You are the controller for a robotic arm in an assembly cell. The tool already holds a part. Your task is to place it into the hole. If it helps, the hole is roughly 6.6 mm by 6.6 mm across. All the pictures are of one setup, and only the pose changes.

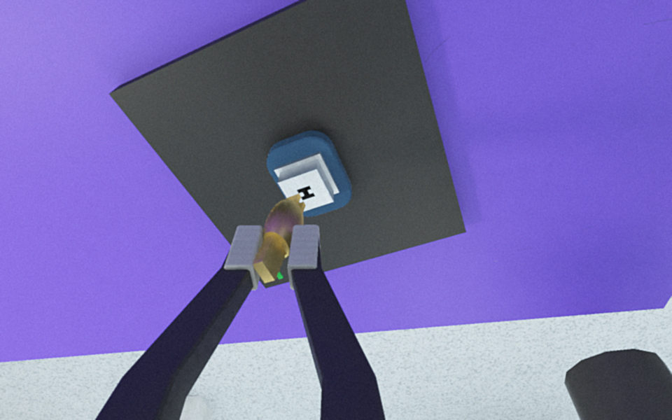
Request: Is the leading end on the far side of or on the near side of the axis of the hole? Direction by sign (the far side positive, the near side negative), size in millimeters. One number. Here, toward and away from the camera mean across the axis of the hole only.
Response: -5.5
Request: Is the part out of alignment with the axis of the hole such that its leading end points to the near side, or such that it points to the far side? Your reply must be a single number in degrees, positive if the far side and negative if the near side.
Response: 6
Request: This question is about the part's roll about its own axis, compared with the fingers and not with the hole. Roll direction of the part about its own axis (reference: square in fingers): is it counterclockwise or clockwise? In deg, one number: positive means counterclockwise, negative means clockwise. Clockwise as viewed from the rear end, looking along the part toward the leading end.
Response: 24
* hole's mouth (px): x=306, y=193

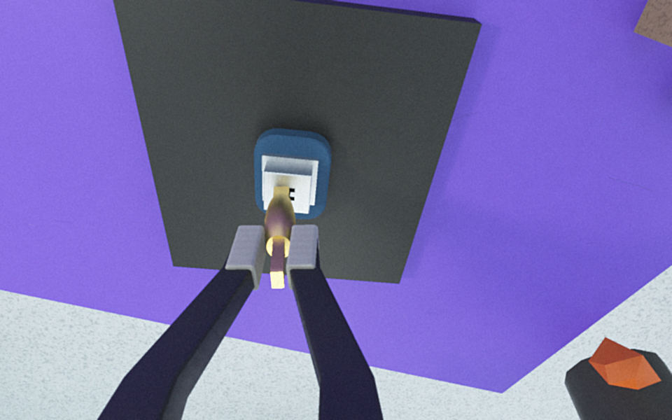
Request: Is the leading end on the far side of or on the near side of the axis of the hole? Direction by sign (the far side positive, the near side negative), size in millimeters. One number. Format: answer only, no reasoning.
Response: -0.9
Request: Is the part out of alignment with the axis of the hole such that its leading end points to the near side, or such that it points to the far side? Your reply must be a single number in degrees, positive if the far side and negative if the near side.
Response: -2
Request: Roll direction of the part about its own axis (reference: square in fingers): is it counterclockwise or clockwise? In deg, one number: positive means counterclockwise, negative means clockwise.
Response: -4
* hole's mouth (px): x=287, y=194
